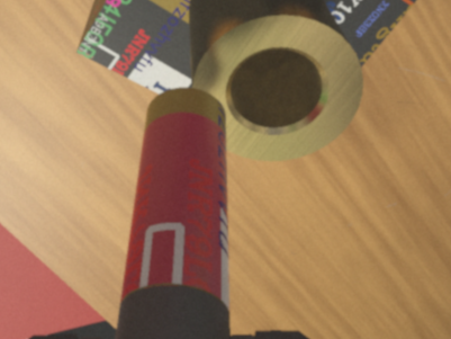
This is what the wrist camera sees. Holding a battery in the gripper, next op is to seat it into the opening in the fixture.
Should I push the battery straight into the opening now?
Not yet. Swing the battery's tail end 5° right and 10° toward the camera, pivoting on its tip. Shift the battery 12.7 mm right and 2.3 mm away from the camera. Then push it straight in.
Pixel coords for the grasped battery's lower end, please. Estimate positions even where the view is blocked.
(186, 114)
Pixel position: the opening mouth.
(277, 92)
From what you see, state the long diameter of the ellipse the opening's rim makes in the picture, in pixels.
93 px
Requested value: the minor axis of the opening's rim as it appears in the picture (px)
78 px
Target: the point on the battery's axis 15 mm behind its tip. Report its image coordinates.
(180, 213)
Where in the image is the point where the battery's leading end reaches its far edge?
(192, 140)
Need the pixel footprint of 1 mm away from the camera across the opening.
6.0
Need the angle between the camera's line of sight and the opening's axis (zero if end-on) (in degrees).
34°
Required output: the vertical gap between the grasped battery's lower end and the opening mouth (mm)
5.6 mm
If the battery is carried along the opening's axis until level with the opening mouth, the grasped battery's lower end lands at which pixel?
(185, 91)
